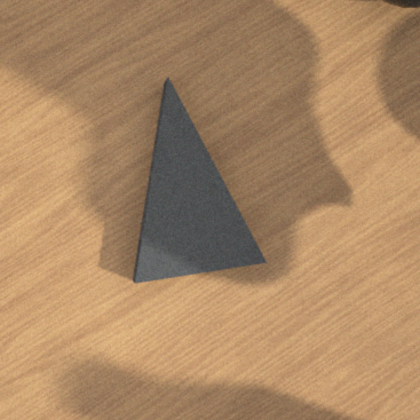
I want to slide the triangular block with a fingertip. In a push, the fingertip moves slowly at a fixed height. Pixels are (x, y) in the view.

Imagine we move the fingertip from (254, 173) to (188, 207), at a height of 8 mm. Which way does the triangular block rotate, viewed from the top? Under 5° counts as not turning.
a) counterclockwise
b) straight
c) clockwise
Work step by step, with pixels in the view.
In the view, it goes mostly left.
The center of mass is at (187, 206).
The push's line passes through the center of mass.
Pushing left, through the center of mass, slides it with almost no turn.
Answer: b
